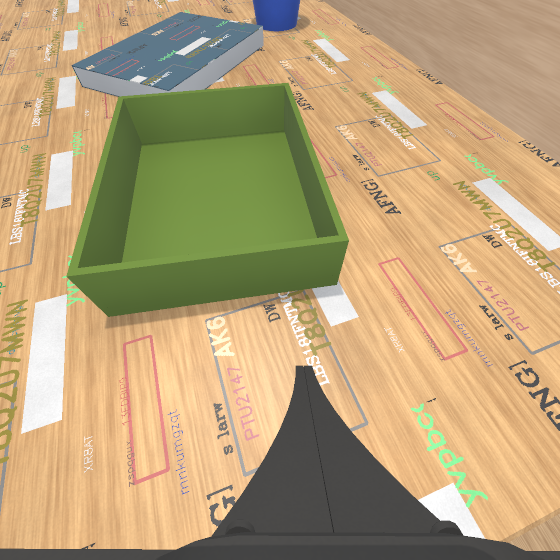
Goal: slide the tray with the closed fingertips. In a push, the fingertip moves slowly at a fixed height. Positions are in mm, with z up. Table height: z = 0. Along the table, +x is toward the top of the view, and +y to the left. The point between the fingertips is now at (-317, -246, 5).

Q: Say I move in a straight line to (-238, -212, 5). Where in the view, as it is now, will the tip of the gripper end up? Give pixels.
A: (241, 247)

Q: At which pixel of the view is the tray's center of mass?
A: (216, 187)

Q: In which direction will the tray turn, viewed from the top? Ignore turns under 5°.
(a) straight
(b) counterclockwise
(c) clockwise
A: a

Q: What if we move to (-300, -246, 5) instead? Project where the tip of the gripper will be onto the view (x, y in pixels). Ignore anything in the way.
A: (301, 341)

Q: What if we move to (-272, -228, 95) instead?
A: (253, 141)

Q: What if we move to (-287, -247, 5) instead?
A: (302, 318)
